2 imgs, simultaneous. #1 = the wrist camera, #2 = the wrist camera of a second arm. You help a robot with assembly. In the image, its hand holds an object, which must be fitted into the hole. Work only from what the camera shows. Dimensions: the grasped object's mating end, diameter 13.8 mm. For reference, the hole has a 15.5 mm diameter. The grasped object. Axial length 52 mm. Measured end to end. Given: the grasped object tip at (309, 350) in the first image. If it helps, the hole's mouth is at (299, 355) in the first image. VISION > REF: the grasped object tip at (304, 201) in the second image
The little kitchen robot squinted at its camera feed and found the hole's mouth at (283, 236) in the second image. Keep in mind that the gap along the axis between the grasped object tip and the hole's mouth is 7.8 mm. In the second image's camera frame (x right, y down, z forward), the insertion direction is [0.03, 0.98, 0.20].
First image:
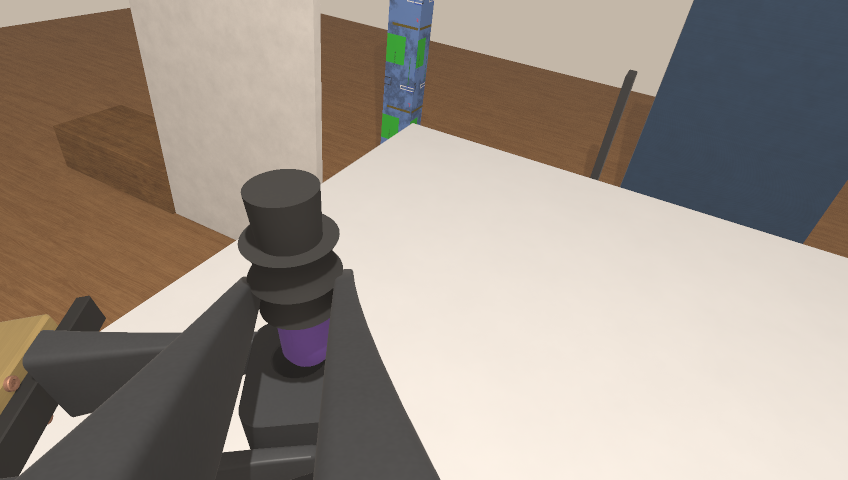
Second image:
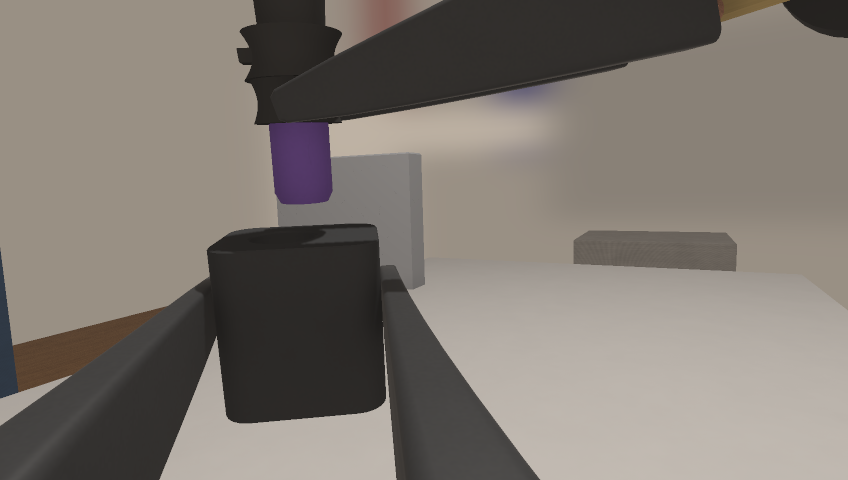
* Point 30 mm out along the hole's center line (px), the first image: (284, 277)
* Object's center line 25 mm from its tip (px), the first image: (297, 281)
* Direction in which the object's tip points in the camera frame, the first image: [-0.02, 0.81, 0.59]
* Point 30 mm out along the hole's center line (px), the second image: (272, 106)
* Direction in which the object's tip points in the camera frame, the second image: [0.03, 0.98, 0.20]
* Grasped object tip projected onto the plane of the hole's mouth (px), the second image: (307, 232)
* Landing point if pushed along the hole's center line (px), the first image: (312, 368)
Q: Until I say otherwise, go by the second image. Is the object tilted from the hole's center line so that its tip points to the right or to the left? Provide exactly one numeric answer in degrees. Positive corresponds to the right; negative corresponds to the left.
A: 0
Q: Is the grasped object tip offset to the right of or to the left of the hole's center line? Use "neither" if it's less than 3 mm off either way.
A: Right
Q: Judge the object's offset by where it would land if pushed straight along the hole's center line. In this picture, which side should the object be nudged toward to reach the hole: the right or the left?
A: It should be nudged toward the left.
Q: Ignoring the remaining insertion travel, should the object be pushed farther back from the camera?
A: No.
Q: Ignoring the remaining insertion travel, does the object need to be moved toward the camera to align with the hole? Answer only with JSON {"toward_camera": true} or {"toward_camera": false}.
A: {"toward_camera": true}
